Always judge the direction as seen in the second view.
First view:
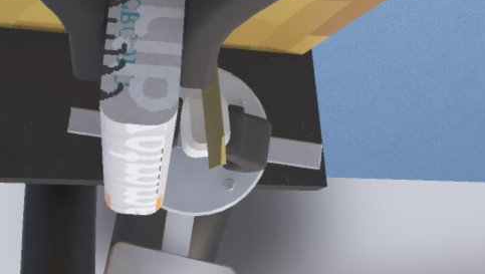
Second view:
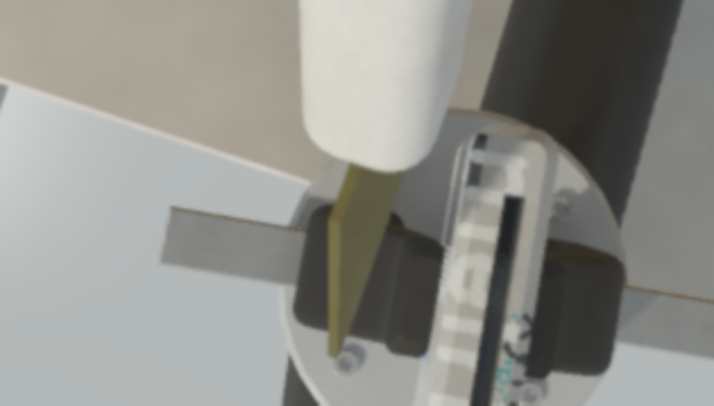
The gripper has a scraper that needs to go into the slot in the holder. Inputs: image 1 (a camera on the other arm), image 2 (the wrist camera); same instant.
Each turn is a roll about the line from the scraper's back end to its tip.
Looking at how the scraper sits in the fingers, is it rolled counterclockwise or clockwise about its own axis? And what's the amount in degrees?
13.7° clockwise
